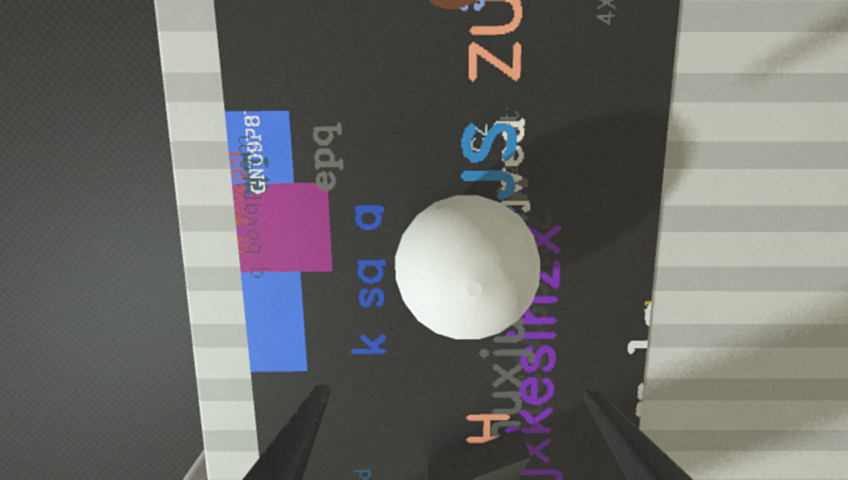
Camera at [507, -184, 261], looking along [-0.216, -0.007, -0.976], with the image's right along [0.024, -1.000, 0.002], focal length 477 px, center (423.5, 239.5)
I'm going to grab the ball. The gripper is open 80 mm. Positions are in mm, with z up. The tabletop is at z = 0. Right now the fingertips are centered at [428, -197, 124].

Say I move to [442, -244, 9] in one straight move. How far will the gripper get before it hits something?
About 72 mm

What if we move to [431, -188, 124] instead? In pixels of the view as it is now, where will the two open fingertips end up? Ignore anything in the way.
[303, 380] and [558, 385]

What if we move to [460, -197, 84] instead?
[348, 257] and [557, 262]

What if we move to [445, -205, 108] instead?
[365, 318] and [598, 323]

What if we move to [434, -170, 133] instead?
[233, 385] and [505, 391]

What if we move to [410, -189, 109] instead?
[318, 411] and [542, 416]

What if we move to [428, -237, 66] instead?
[447, 320] and [630, 324]

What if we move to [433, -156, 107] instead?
[223, 347] and [452, 352]
